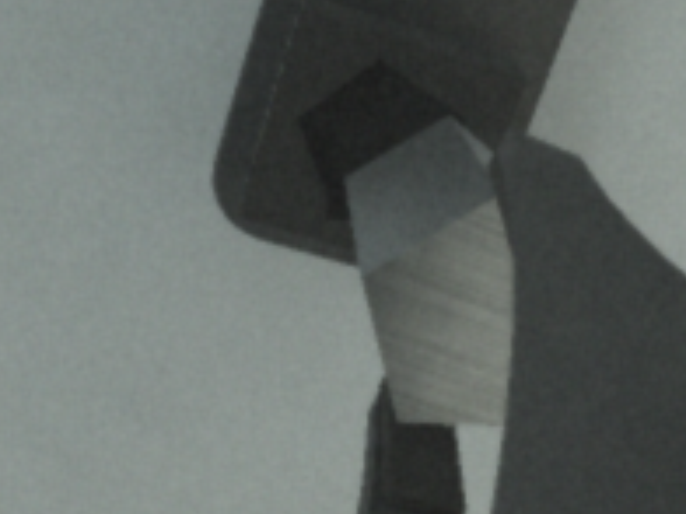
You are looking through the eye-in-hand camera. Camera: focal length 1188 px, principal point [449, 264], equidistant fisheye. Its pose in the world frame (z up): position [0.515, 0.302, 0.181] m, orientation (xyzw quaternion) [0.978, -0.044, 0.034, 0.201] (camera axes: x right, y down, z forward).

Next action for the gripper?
Tilt the held pentagonal piece's rear end 3° to the left and 5° further from the camera, pivoting on its tip. Roll it 5° anticlockwise, as seen from its rear end. Move the held pentagonal piece 6.6 mm to the left and 3.2 mm nearer to the camera. Then push it straight in.

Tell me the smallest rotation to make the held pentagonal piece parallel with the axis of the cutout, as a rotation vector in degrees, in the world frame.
[5, -3, 0]

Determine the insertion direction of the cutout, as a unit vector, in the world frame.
[0.00, 0.00, -1.00]

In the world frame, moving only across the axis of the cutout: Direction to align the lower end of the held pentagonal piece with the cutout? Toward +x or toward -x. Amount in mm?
-x, 6.8 mm

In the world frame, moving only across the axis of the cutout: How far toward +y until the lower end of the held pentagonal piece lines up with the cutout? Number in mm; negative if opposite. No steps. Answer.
2.8

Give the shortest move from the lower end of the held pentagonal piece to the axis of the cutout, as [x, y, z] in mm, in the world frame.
[-6.8, 2.8, 0.0]

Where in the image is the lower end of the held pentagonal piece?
[438, 215]

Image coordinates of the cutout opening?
[379, 149]

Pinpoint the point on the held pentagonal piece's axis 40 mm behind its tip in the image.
[485, 322]

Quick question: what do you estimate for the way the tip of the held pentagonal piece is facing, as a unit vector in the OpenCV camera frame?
[-0.12, -0.30, 0.95]

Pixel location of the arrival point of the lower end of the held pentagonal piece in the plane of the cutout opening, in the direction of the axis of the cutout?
[427, 163]
